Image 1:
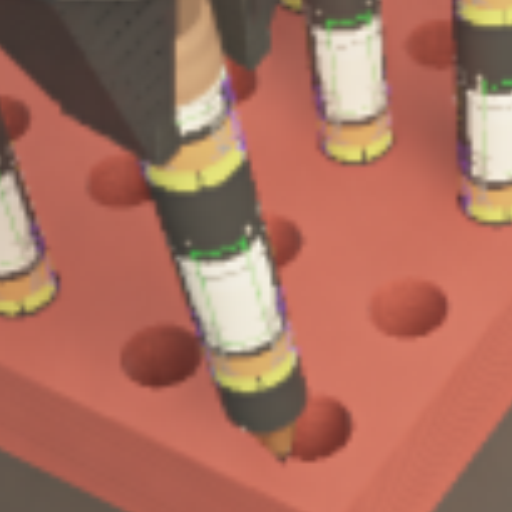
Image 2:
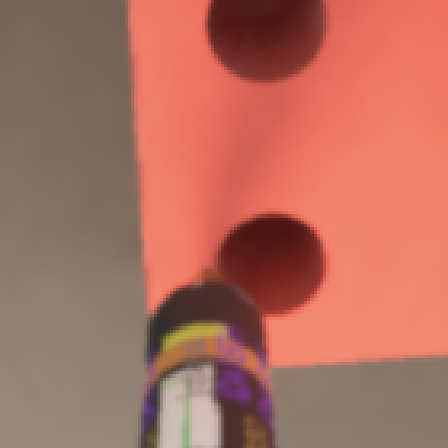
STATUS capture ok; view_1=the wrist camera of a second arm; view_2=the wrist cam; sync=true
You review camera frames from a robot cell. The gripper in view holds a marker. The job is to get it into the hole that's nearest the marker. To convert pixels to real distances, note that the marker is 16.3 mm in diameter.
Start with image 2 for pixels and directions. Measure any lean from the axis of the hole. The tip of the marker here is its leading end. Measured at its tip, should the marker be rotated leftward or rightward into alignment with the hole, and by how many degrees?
Leftward, 4°
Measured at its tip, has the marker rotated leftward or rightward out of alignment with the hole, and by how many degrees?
Rightward, 4°
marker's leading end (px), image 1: (283, 459)
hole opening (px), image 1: (310, 426)
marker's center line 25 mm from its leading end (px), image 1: (260, 383)
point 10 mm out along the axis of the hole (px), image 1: (305, 394)
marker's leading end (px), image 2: (206, 271)
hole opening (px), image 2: (271, 266)
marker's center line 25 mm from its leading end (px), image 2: (207, 349)
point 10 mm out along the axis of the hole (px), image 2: (279, 294)
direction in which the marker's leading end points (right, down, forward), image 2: [-0.02, -0.47, 0.88]
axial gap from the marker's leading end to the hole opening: 0.2 mm
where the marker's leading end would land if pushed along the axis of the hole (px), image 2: (206, 271)
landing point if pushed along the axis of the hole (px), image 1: (283, 460)
